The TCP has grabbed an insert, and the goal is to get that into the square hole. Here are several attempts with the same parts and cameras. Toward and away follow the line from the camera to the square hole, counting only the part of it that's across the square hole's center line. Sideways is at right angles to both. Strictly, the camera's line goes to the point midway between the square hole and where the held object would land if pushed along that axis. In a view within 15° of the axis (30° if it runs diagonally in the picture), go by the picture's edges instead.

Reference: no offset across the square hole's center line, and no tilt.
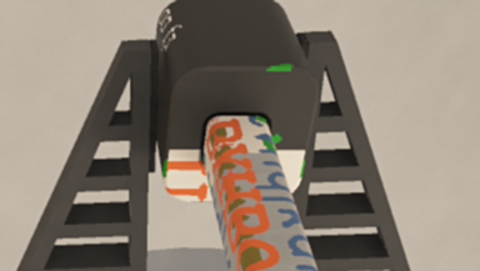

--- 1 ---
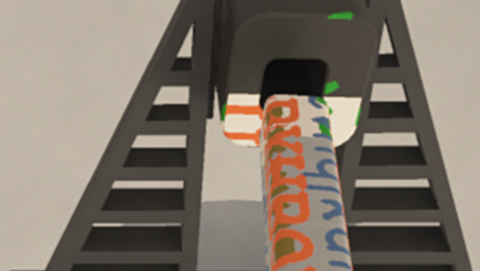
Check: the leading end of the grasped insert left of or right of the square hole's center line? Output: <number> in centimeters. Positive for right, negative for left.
-0.12
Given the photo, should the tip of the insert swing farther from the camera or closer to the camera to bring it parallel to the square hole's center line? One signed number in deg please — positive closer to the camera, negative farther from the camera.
-1
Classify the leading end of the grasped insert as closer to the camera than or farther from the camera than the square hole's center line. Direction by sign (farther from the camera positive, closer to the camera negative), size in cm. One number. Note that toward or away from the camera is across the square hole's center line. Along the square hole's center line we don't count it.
-0.10
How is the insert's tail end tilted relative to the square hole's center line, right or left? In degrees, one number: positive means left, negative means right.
4
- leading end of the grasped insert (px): [292, 122]

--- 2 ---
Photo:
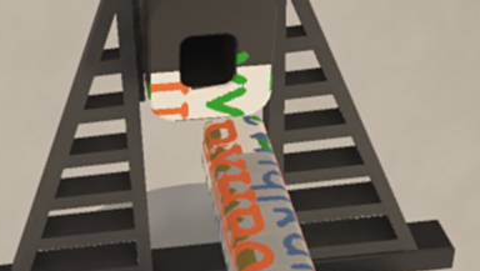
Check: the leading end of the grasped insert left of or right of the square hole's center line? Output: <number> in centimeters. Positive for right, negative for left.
0.02
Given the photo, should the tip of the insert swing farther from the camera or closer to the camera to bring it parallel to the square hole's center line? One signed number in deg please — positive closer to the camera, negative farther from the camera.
0
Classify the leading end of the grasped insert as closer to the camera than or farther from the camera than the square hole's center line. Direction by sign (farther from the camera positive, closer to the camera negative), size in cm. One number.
0.02
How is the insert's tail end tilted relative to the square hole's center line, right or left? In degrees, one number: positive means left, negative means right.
0
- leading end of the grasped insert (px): [231, 142]

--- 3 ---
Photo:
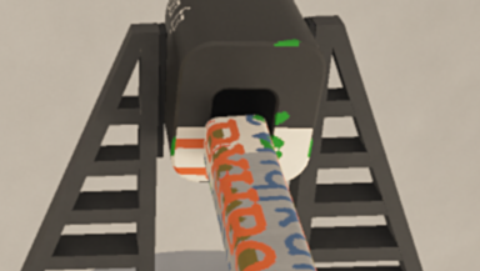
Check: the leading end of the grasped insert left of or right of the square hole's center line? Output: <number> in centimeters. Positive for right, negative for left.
-0.22
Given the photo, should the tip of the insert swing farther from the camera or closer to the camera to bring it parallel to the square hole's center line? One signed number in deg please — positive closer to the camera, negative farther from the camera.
-3
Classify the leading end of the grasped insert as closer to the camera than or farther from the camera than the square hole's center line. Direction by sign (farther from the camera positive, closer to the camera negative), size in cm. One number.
0.17
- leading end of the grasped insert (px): [234, 142]

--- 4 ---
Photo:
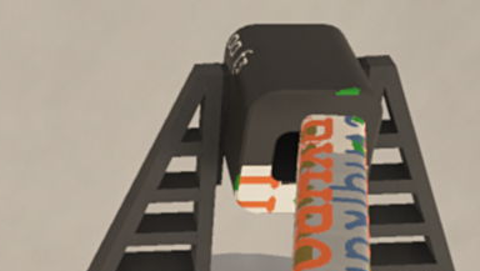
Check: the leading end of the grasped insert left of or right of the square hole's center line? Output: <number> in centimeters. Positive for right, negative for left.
0.49
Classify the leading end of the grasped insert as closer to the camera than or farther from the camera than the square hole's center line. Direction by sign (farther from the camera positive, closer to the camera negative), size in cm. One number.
-0.84
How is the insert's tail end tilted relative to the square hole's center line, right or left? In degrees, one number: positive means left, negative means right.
12
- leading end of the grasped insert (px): [330, 142]

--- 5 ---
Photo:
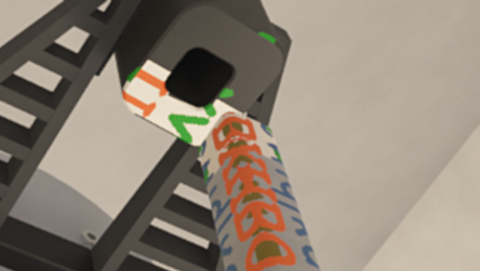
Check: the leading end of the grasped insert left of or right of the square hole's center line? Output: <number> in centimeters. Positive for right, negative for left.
0.24
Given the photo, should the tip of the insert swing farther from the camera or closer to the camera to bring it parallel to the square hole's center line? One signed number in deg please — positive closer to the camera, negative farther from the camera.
4
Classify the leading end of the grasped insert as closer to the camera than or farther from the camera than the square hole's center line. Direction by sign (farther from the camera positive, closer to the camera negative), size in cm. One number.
-0.16
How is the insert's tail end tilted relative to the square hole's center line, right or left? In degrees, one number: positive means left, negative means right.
1
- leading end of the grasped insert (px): [235, 142]

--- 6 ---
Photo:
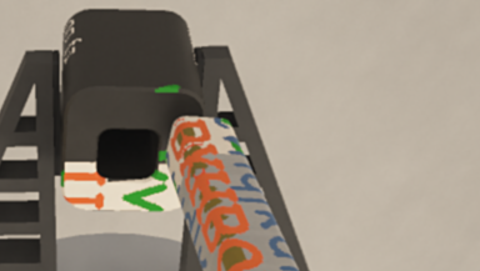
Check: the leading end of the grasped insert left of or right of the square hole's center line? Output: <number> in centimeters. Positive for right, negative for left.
1.11
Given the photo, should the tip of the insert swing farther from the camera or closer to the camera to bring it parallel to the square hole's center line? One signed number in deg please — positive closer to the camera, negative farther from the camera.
3
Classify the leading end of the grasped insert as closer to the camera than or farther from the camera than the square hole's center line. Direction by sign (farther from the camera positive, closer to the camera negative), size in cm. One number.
-0.28
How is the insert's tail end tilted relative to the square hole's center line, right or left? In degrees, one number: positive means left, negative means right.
-6
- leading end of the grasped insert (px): [197, 143]

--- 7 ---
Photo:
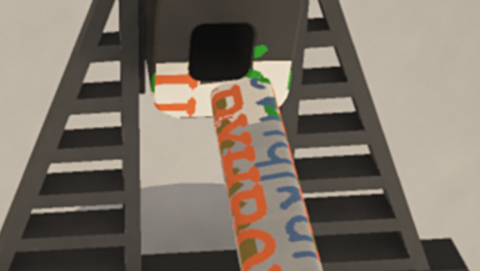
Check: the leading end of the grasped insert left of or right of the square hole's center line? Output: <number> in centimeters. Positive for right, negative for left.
0.09
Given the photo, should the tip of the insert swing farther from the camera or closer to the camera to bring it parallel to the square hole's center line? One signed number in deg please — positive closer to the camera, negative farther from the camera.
-5
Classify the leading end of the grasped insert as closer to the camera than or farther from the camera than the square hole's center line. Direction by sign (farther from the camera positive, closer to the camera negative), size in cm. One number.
0.36
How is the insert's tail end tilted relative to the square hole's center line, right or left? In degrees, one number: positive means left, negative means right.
2
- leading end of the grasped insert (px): [242, 106]
